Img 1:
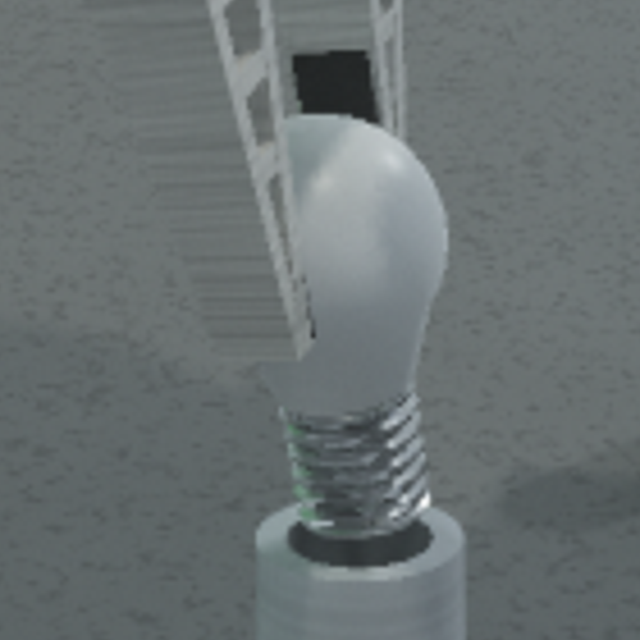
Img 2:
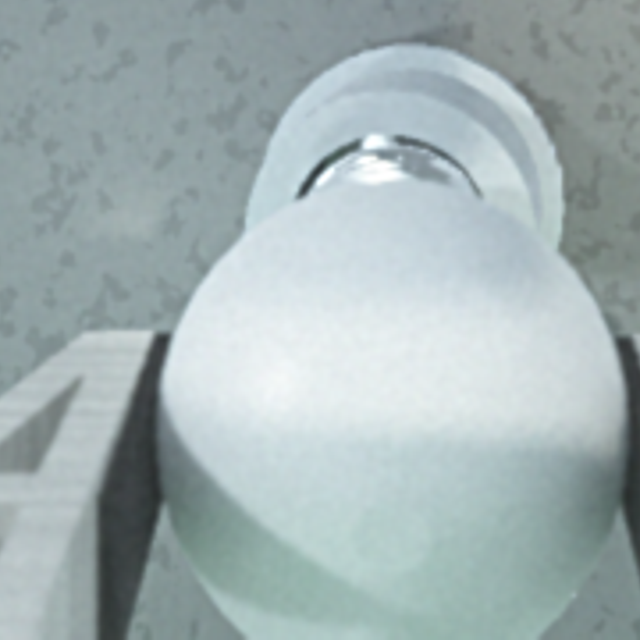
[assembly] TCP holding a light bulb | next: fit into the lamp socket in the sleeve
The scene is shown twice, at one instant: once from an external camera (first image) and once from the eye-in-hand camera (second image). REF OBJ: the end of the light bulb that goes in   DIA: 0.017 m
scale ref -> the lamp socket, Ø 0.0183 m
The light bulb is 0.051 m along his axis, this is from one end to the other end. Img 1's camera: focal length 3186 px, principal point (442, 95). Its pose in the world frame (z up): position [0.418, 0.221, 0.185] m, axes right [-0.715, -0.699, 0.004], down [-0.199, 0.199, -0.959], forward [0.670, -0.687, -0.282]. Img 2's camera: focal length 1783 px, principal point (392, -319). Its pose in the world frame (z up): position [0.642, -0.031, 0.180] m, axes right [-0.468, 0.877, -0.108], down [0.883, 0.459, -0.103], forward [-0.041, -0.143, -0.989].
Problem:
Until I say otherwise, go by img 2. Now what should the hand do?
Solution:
Swing the light bulb's rear end 6 degrees to the left and 7 degrees toward the top of the picture, pivoting on its leading end. Shift the light bulb 0.8 mm to the left and 1.1 mm toward the bottom of the picture. Then push it straight in.
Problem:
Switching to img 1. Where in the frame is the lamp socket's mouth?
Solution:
(359, 536)
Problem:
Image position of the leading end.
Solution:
(365, 508)
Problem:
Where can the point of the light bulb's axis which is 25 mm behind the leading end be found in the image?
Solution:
(334, 324)
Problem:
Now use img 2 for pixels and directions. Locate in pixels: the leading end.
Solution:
(393, 238)
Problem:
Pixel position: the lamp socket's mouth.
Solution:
(389, 240)
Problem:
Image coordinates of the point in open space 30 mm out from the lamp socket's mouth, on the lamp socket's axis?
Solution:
(342, 328)
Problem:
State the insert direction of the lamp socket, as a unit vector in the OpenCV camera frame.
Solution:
[0.11, 0.10, 0.99]
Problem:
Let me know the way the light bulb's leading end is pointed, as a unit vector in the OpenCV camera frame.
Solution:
[0.00, -0.02, 1.00]
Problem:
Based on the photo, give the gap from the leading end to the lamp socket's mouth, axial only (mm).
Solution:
4.3
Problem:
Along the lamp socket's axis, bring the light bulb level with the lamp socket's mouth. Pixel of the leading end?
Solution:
(398, 228)
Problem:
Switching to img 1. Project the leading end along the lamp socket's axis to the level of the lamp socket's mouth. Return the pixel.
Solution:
(365, 540)
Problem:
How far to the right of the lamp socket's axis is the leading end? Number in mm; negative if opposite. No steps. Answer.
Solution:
0.8
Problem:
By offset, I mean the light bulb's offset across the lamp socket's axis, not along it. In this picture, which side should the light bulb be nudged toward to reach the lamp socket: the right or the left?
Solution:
It should be nudged toward the left.
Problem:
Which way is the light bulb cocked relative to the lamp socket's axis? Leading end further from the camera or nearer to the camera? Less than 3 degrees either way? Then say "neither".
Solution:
further
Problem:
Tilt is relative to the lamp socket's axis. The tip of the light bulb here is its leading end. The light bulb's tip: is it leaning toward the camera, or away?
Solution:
away
